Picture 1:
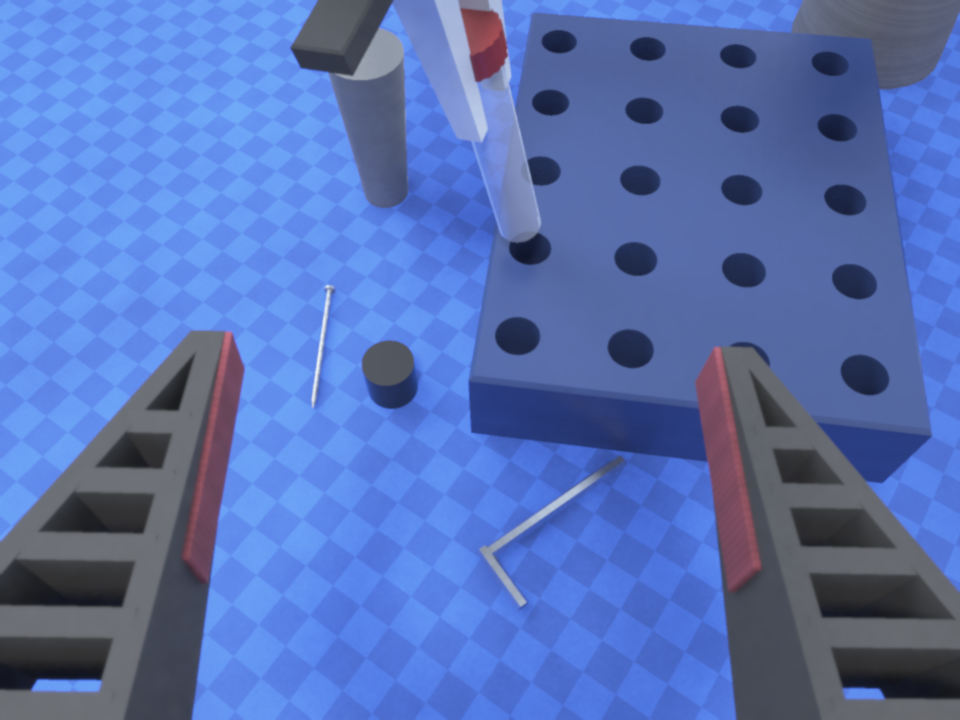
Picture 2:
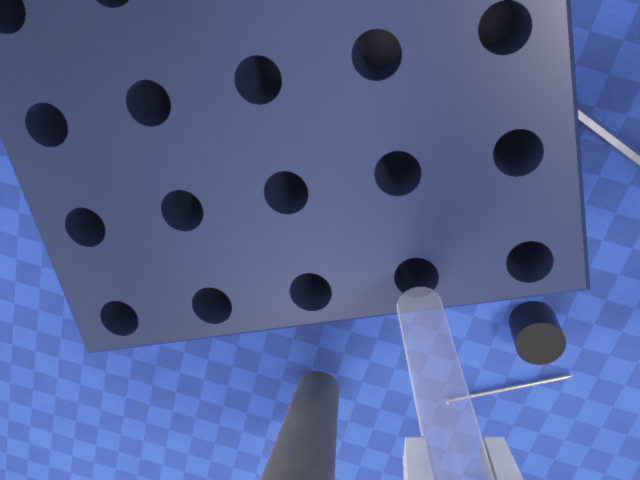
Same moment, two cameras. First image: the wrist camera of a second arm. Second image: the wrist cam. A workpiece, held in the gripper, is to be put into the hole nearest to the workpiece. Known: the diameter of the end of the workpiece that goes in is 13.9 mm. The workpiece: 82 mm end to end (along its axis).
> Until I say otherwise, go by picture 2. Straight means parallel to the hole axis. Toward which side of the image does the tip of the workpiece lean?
Left
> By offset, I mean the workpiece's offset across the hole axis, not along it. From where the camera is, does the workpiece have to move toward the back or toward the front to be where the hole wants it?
front
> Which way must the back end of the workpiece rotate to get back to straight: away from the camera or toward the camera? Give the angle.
Toward the camera, 9.2°
